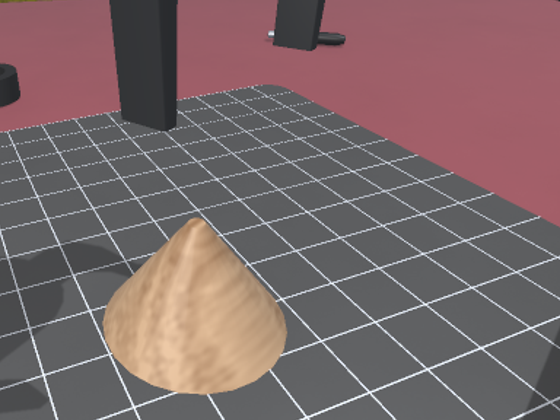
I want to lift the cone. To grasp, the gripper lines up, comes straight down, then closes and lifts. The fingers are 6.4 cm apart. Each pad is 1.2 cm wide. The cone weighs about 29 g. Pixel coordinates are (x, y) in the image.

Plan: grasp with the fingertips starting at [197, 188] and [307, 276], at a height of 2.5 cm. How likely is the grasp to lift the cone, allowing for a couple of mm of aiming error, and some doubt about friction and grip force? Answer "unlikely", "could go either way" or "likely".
unlikely
